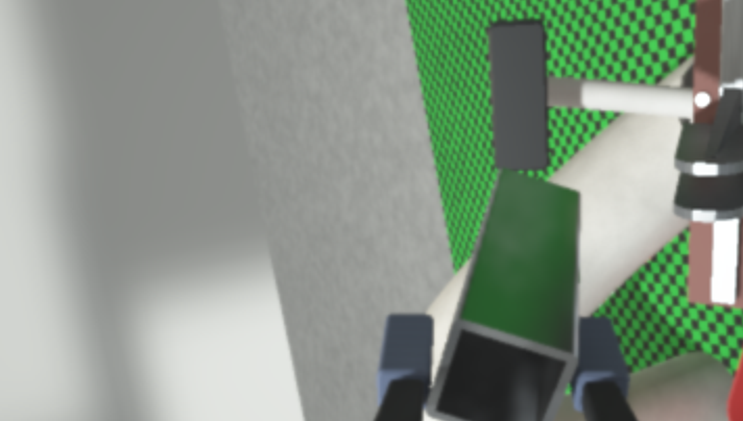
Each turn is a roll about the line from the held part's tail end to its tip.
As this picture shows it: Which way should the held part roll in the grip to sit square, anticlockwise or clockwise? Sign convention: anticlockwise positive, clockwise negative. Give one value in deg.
13.9

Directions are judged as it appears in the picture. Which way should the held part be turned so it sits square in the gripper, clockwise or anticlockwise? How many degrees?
13.9 degrees anticlockwise

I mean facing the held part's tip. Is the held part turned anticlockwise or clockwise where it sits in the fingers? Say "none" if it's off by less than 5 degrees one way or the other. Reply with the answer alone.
anticlockwise

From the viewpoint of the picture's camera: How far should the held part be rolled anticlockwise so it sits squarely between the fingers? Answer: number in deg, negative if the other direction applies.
13.9
